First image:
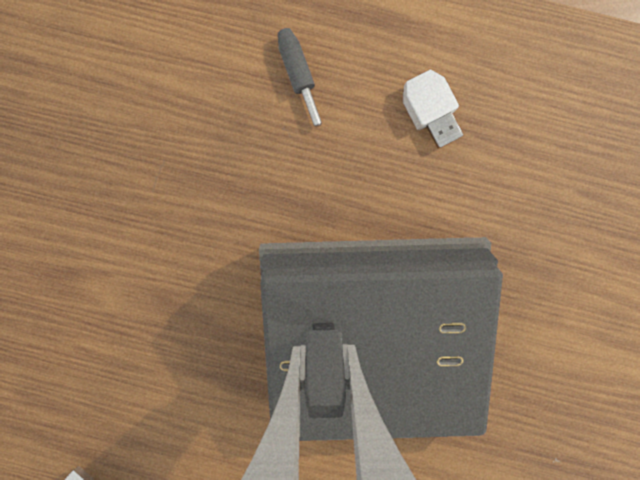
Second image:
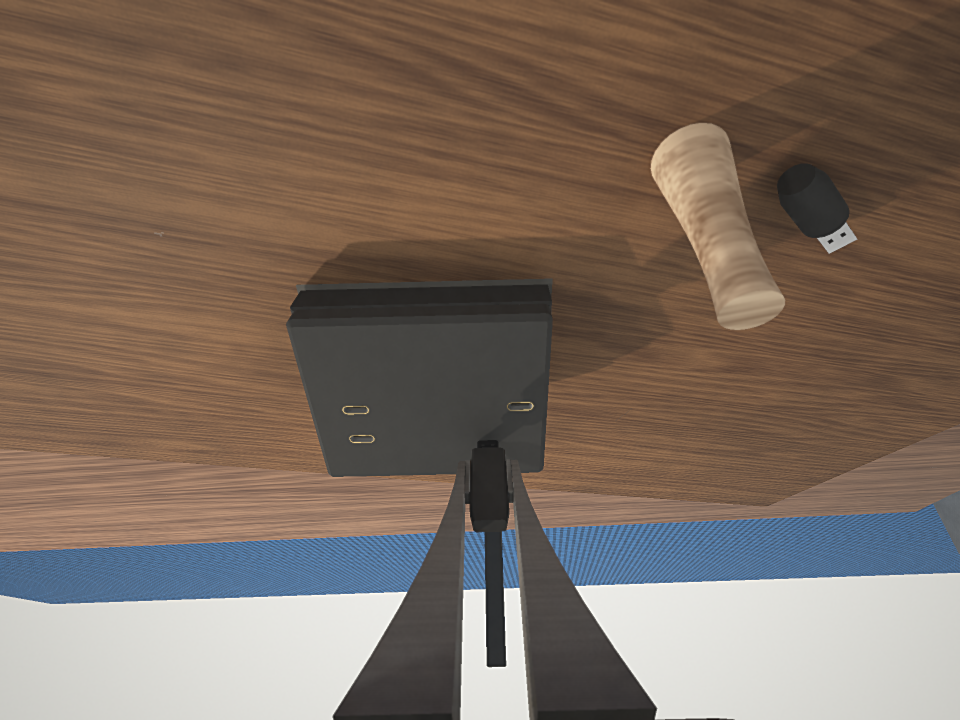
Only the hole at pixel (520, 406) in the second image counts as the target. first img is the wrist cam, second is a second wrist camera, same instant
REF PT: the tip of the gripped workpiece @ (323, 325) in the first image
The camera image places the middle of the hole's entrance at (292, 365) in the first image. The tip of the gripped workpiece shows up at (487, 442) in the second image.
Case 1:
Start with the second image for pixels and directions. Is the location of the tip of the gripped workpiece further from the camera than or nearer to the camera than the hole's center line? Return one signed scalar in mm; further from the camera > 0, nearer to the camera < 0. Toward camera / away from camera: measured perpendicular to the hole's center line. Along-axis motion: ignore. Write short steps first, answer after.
The second image: tip at (487, 442), hole at (520, 406)
The first image: tip at (323, 325), hole at (292, 365)
Let g be the gap along the axis, d the offset away from the second image's camera, and s the offset to the right in the second image
s ≈ -13.1 mm
In the second image it looks 12.7 mm out along the axis: 0.64 g + 0.77 d + 0.04 s = 12.7
In the first image it looks -15.4 mm out along the axis: 0.56 g - 0.82 d + 0.12 s = -15.4
Solving: g = 0.2 mm, d = 17.0 mm
=> 17.0

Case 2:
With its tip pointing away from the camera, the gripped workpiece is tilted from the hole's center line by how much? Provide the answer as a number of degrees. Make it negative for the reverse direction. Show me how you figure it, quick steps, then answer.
If it were straight, the gripped workpiece would be seen about 44° from end-on
It's seen about 37° from end-on
Its rear end leans 44 - 37 = 7° nearer to the camera, so its tip points further from the camera
=> 7

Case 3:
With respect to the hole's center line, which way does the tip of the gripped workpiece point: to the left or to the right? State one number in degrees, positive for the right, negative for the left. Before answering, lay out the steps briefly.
Tip at (487, 442)
30 mm back along its center line: (489, 496)
If it were straight, that would be at (488, 504)
The difference has a component of 0.9 px to the right
At about 2.96 px/mm, that's 0.9 / 2.96 = 0.3 mm
Its rear end leans asin(0.3 / 30) = 1° that way, so its tip points to the left
=> -1
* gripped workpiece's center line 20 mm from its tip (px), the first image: (324, 360)
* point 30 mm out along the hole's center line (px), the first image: (289, 417)
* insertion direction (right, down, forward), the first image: [-0.01, -0.35, 0.94]
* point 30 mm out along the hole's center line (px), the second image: (526, 466)
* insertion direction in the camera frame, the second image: [-0.01, -0.56, 0.83]
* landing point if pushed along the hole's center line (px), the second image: (487, 441)
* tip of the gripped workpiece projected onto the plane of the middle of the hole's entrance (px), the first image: (323, 324)

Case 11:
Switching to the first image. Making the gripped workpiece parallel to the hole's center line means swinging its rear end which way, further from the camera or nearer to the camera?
nearer

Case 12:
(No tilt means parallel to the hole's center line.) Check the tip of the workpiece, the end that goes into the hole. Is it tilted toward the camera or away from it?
Toward the camera

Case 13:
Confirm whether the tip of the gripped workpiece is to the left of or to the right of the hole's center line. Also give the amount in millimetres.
11.4 mm right

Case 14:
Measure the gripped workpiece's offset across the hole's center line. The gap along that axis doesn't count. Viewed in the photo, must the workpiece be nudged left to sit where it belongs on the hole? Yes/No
Yes
